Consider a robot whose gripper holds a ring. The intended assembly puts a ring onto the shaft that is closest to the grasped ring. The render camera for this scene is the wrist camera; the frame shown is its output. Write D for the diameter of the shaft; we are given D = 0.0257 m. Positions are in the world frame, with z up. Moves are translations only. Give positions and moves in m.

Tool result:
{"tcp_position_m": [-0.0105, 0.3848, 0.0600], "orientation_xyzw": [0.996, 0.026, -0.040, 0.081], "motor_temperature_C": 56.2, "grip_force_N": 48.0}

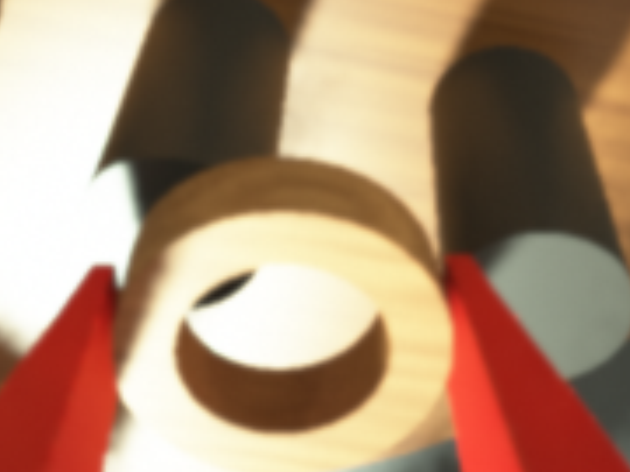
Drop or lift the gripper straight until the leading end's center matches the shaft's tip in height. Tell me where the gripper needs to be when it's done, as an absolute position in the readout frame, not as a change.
[-0.0105, 0.3848, 0.0558]
